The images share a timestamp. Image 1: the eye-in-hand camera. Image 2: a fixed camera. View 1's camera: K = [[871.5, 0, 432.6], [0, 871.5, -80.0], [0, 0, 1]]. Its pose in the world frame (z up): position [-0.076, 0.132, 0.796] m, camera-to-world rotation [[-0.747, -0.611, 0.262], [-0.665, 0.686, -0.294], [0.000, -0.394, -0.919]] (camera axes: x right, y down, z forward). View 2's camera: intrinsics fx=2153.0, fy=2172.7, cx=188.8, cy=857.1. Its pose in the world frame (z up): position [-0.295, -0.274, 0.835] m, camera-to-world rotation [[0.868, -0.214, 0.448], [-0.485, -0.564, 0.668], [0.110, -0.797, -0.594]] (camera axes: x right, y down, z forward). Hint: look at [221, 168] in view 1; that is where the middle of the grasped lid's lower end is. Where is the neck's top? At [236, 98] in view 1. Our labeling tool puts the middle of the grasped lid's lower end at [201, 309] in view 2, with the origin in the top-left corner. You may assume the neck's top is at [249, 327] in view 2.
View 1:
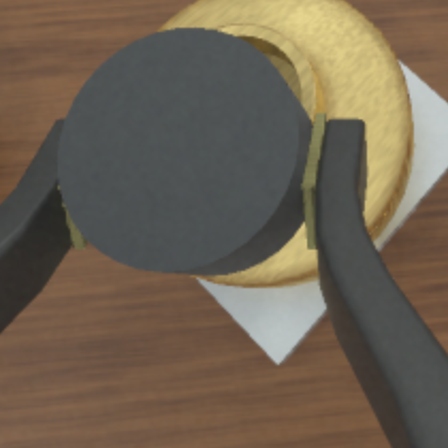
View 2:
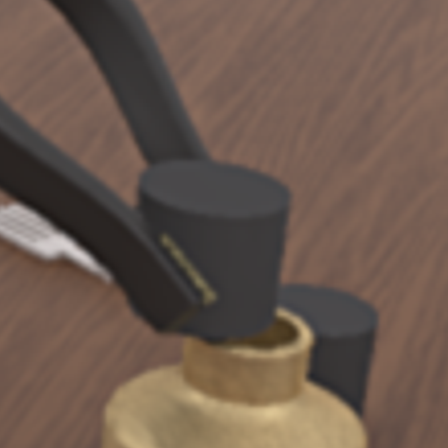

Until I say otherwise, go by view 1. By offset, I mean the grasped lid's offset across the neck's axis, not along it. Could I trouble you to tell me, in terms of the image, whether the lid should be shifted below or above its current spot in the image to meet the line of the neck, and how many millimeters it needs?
Above, 12.8 mm
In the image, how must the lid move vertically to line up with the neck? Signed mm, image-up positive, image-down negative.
+12.8 mm
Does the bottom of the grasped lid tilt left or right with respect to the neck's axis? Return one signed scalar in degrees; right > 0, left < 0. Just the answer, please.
0
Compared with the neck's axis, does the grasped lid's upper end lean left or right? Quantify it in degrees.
0°
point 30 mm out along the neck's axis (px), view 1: [196, 59]
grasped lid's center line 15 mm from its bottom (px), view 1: [201, 156]
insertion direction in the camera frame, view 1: [0.00, 0.39, 0.92]
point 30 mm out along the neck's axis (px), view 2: [266, 202]
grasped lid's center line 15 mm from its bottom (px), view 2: [208, 248]
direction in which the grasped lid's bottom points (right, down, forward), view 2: [-0.11, 0.80, 0.60]
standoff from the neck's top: 1.0 mm
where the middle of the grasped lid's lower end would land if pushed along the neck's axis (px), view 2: [200, 312]
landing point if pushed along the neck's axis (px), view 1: [223, 169]
